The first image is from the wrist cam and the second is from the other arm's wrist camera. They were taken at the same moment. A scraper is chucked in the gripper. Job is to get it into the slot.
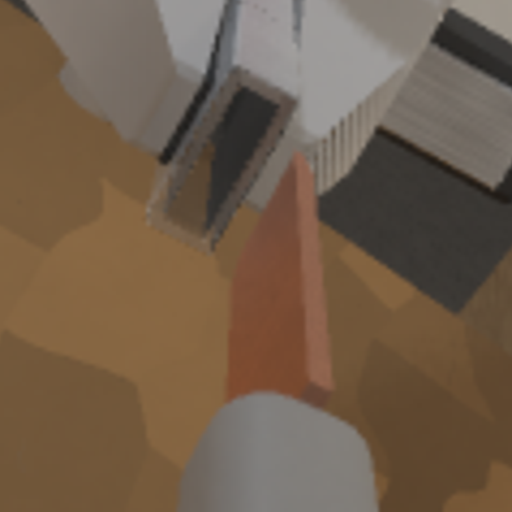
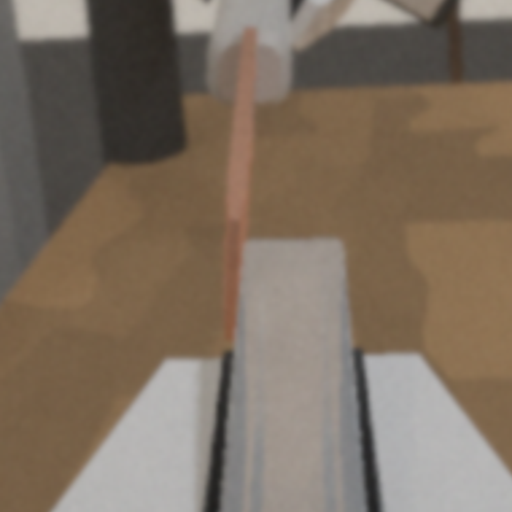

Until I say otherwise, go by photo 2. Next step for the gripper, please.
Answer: Turn the scraper 2.8° clockwise, as seen from its tail end. Move the scraper 7 mm right. Then guide it straight in.

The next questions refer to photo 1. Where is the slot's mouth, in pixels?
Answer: (221,163)

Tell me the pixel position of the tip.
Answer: (271,206)

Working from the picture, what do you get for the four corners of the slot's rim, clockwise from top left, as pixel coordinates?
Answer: (240,83), (281,106), (203,240), (162,218)

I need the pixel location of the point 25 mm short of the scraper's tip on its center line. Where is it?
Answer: (272,286)

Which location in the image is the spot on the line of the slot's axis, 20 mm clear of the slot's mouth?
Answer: (216,215)

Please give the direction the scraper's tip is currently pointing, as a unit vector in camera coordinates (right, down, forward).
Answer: [-0.07, -0.35, 0.93]

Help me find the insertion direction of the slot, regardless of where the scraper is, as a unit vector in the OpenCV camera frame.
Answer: [-0.07, -0.34, 0.94]

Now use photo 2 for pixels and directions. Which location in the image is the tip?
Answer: (232,281)

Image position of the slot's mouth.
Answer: (293,341)

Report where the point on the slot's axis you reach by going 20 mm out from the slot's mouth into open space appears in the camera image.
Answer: (293,237)

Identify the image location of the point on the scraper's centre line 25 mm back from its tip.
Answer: (240,177)

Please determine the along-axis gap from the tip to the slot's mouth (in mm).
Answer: 9

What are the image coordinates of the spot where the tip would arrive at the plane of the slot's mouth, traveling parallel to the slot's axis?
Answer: (226,335)

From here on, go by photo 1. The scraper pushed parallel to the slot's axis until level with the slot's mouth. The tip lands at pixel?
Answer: (271,182)

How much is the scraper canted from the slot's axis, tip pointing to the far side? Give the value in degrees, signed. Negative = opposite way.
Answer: -1.1

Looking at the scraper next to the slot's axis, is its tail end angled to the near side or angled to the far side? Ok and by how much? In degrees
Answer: 1.1° to the far side

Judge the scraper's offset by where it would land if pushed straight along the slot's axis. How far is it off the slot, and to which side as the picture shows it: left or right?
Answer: 7 mm to the right

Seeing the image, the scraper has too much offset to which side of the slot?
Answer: The right

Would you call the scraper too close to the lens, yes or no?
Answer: No

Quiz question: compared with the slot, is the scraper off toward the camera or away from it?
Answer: Away from it
